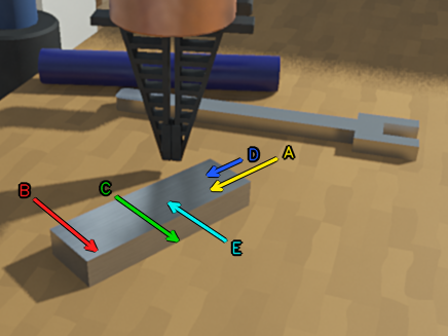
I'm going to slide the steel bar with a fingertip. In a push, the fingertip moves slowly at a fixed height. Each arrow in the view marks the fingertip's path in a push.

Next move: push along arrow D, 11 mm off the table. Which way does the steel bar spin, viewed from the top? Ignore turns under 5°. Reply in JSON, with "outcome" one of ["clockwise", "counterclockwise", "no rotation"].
{"outcome": "no rotation"}
